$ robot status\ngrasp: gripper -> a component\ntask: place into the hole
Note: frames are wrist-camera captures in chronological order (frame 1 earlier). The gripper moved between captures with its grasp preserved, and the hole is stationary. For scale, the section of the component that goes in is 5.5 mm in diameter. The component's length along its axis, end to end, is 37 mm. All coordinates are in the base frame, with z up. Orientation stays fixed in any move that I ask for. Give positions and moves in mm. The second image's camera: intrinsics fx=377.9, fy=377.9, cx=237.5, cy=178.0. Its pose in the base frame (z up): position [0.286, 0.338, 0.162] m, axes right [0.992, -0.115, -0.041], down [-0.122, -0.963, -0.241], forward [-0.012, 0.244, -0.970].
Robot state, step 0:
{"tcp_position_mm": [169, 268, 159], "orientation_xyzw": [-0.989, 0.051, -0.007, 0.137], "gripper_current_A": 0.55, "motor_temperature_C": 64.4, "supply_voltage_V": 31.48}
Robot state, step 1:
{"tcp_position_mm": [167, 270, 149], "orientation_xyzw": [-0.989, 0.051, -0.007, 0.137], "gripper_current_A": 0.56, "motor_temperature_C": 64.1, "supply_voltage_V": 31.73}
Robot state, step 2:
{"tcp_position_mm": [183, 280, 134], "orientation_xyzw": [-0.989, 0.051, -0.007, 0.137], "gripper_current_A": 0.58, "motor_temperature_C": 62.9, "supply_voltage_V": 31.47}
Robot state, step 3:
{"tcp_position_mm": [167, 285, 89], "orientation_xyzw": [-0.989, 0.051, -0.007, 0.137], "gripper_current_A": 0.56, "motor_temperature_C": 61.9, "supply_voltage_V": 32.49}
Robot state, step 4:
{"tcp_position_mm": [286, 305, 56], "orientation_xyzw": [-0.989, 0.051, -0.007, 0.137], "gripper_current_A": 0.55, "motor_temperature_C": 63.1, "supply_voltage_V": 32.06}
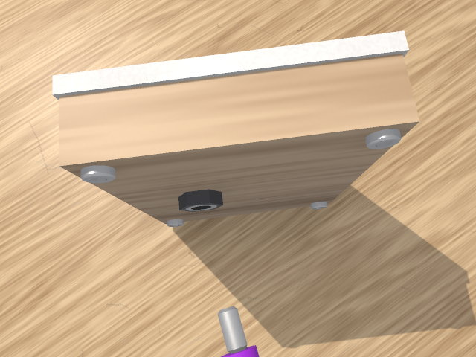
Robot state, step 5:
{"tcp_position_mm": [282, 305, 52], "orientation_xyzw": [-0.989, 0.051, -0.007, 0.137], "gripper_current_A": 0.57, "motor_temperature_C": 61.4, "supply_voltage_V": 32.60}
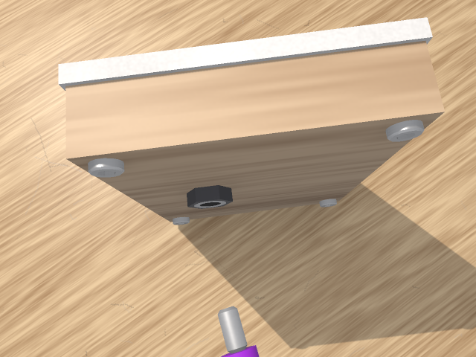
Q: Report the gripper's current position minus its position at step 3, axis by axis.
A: [115, 20, -37]
